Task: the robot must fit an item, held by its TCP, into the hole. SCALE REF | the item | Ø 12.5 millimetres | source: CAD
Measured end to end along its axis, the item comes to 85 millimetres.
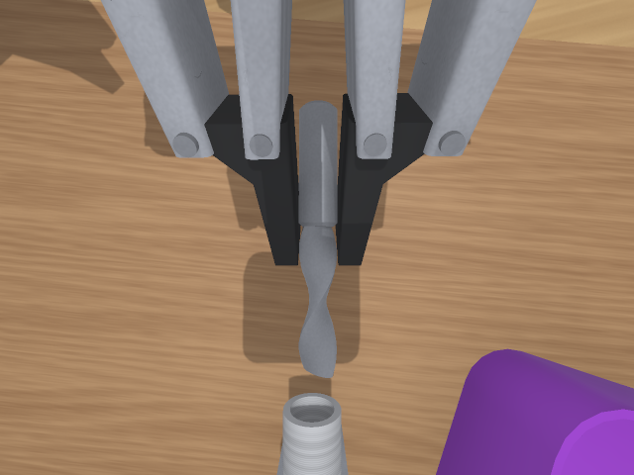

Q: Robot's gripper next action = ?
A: Swing the item's back end 2° away from the camera, pivoting on its leading end. Move the item 1.7 mm left and 4.6 mm toward the camera. Then push it straight in.
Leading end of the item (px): (317, 370)
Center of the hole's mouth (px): (312, 408)
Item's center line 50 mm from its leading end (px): (318, 217)
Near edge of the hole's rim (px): (311, 422)
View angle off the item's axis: 64°
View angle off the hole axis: 60°
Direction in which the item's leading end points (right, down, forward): [0.00, 1.00, 0.01]
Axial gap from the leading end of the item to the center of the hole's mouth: 9.5 mm
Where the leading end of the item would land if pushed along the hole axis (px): (317, 399)
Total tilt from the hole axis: 2°
